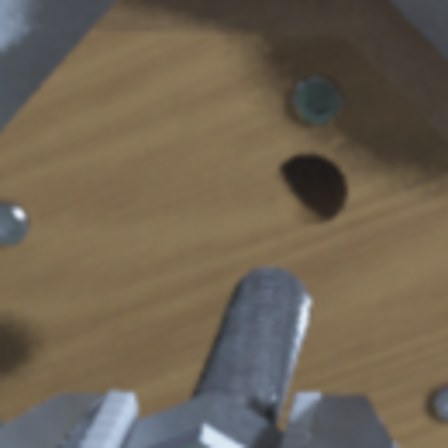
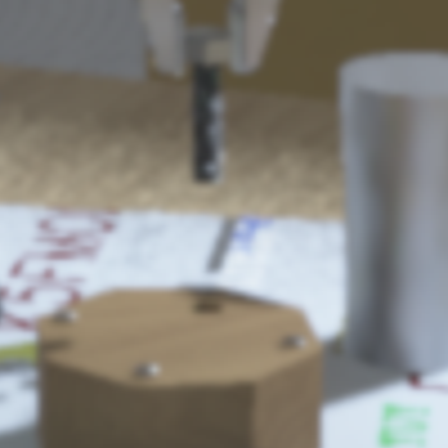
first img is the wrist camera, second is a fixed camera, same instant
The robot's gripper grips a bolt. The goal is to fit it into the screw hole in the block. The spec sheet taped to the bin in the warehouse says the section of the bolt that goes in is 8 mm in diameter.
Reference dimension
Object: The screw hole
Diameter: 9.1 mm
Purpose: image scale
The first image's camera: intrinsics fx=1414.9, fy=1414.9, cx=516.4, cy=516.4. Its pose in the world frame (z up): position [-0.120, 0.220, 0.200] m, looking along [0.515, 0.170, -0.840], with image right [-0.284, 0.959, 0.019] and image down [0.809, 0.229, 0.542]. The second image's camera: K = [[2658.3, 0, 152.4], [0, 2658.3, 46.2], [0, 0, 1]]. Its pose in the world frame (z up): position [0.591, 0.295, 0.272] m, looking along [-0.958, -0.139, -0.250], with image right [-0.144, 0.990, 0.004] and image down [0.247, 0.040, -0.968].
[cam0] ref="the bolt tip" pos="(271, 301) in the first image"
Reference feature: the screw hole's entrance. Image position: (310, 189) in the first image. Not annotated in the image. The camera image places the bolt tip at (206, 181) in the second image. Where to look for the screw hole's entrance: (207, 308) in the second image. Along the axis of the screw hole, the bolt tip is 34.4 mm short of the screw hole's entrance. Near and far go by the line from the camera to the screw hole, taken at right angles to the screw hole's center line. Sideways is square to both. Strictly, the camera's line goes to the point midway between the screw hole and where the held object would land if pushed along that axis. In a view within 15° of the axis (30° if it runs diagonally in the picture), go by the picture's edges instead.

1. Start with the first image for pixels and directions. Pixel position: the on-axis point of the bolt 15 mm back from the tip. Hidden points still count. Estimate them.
(249, 368)

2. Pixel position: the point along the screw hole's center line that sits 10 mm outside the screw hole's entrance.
(301, 219)

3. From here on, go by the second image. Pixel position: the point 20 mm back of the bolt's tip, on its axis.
(206, 106)

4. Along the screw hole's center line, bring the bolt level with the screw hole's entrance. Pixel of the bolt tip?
(205, 307)

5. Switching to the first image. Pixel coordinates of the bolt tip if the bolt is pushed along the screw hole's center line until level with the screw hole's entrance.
(307, 183)
